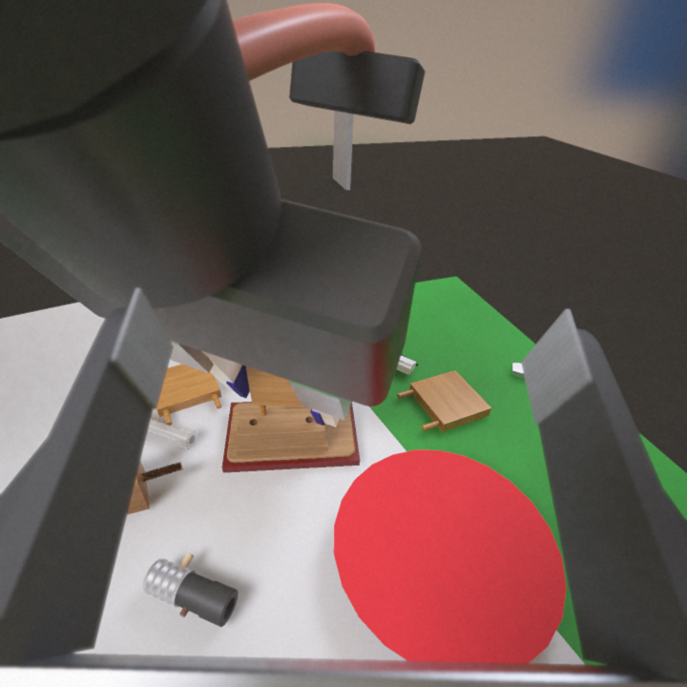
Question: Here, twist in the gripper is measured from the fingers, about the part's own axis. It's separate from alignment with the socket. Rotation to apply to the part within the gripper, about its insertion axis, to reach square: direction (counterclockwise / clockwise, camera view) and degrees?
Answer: clockwise, 18°
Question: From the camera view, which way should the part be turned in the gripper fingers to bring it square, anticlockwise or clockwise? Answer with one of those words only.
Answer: clockwise
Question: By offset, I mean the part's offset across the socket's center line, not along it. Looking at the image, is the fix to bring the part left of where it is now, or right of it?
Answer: The fix is to bring it left.
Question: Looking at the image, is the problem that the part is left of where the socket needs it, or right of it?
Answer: It's right of it.
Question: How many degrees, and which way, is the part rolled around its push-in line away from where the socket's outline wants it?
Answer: 7° clockwise.
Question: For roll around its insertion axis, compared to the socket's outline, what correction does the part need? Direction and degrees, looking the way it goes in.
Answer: Counterclockwise 7°
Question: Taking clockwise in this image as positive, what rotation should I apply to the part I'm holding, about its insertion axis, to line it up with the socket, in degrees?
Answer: -7°
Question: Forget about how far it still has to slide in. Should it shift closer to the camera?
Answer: Yes
